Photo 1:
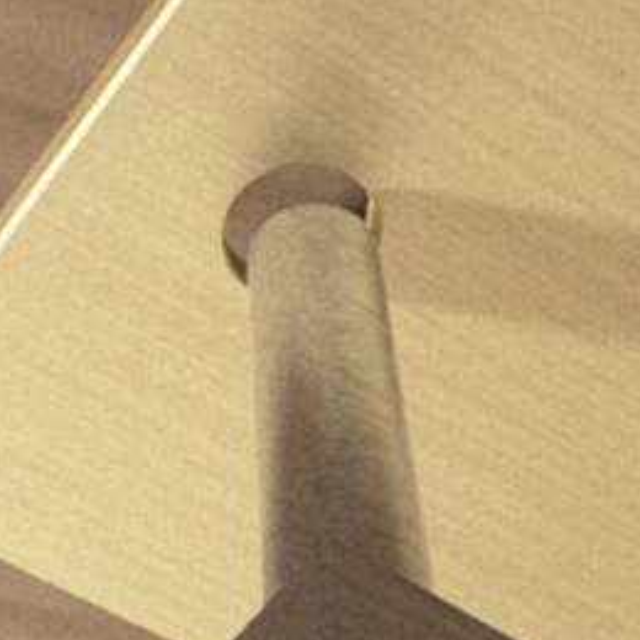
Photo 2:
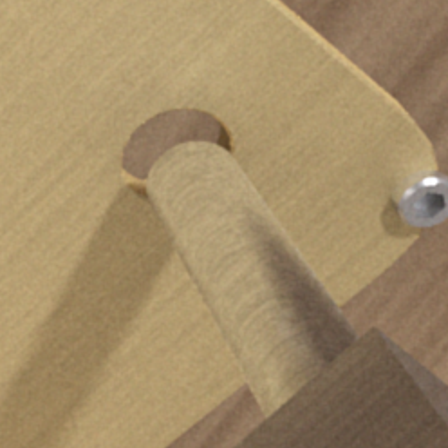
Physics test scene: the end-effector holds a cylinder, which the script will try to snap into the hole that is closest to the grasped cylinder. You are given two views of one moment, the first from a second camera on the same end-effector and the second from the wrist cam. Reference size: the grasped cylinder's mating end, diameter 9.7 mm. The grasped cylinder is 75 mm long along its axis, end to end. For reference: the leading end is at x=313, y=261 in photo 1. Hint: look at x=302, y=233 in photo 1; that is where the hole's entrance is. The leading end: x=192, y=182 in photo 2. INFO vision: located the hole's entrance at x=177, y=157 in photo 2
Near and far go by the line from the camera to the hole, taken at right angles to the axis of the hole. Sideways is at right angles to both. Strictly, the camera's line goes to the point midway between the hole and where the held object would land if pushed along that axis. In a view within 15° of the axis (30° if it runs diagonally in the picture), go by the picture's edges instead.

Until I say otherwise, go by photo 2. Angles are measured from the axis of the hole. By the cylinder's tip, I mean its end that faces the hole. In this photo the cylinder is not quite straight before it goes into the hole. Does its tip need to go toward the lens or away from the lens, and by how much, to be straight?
Toward the lens, 6°
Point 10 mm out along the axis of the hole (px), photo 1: x=324, y=303
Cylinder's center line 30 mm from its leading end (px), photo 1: x=343, y=541
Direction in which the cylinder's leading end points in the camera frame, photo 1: [-0.01, -0.43, 0.90]
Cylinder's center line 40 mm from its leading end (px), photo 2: x=348, y=434
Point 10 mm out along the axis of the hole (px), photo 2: x=207, y=212
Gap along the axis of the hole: 0.0046 m
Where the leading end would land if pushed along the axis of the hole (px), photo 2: x=179, y=158
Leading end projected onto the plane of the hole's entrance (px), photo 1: x=303, y=230
